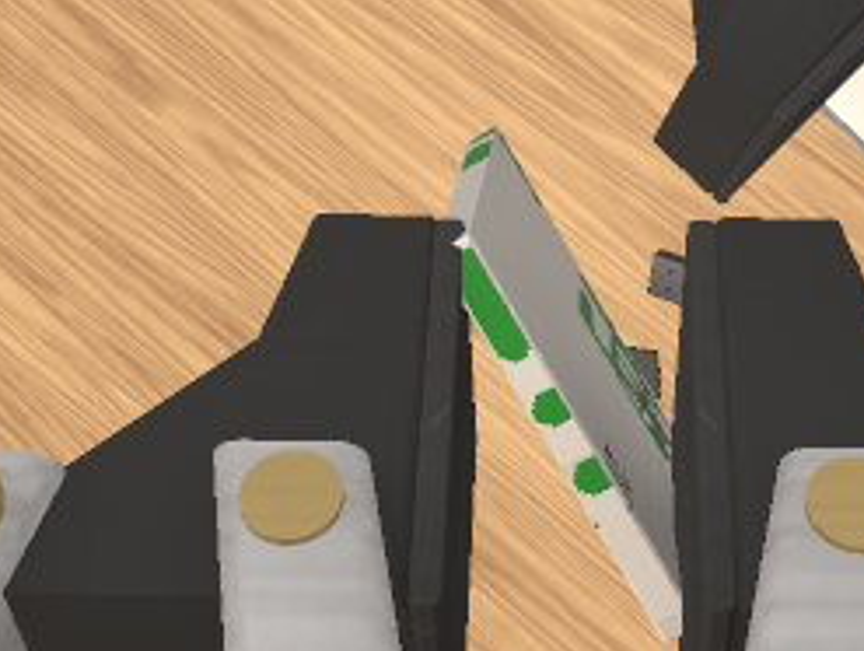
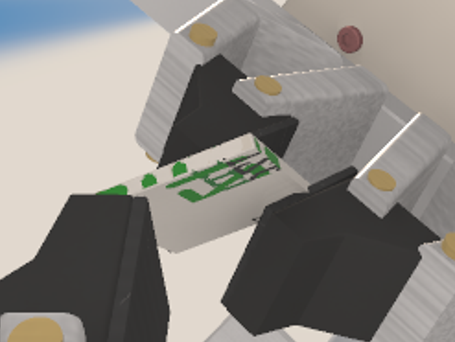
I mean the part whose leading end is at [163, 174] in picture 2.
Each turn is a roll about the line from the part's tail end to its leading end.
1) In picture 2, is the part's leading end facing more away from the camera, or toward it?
Toward

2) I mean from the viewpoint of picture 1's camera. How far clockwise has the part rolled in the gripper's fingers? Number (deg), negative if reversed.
-30.0

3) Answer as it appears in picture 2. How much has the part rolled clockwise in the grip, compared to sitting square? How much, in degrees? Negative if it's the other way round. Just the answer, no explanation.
+30.0
